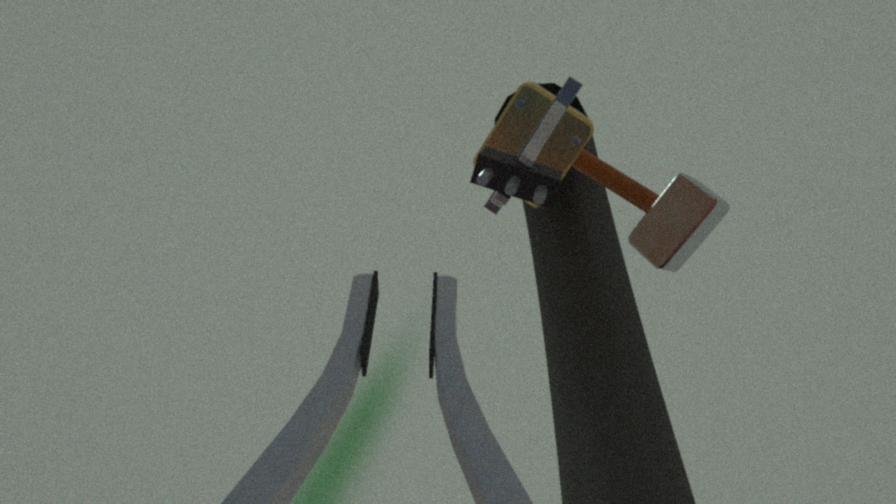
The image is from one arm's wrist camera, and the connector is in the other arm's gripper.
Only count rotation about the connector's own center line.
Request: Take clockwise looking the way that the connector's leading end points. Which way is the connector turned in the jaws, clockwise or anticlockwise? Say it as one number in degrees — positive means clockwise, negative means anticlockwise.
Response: 15.5

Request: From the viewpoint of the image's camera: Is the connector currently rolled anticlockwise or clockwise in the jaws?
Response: Anticlockwise

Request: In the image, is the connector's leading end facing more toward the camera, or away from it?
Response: Toward
